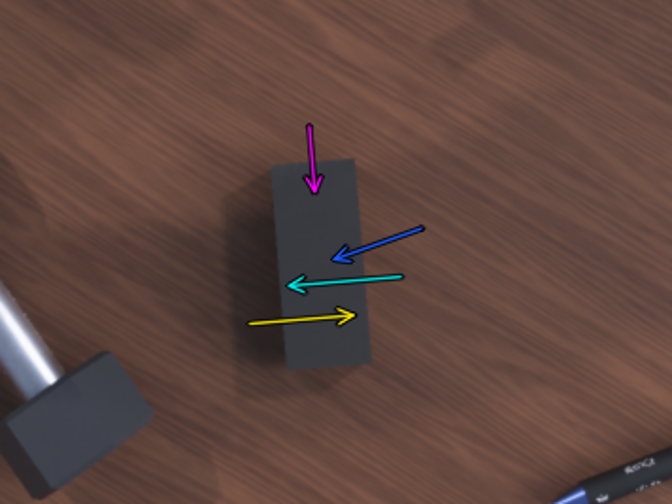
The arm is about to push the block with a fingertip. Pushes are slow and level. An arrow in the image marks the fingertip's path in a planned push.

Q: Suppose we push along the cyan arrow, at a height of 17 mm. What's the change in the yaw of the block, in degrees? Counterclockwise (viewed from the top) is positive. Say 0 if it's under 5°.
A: -36
